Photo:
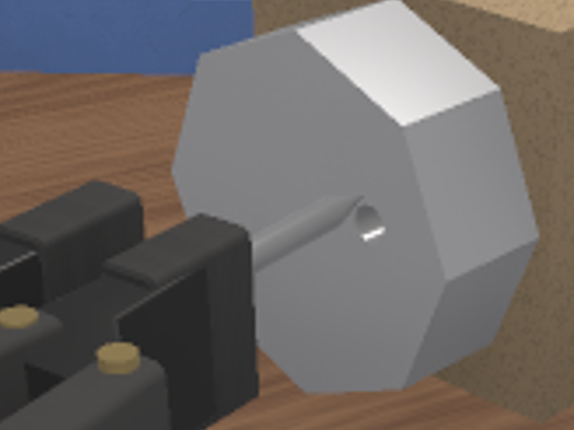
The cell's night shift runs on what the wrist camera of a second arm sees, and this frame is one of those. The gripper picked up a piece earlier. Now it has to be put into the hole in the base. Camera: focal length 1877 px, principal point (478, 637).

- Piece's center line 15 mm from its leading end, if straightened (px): (287, 227)
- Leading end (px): (359, 196)
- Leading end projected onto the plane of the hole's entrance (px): (373, 191)
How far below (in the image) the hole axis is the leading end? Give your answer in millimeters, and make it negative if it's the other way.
-4
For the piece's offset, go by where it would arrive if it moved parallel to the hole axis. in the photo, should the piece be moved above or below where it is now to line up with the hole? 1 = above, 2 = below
2
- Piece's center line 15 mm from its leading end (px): (297, 231)
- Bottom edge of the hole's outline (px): (377, 242)
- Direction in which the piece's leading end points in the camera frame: [0.55, -0.48, 0.68]
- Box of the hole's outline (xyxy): [355, 204, 383, 243]
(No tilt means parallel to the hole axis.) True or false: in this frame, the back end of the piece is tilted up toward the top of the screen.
False
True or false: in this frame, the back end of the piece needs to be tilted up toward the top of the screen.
True
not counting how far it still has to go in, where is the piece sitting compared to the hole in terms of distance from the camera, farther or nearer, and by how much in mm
nearer, 4 mm
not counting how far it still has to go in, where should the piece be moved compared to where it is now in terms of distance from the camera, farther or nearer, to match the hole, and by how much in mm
farther, 4 mm
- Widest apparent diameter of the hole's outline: 40 px
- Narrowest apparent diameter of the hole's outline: 26 px
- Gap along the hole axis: 3 mm
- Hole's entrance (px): (369, 224)
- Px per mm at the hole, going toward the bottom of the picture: 6.8
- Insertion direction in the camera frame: [0.65, -0.43, 0.62]
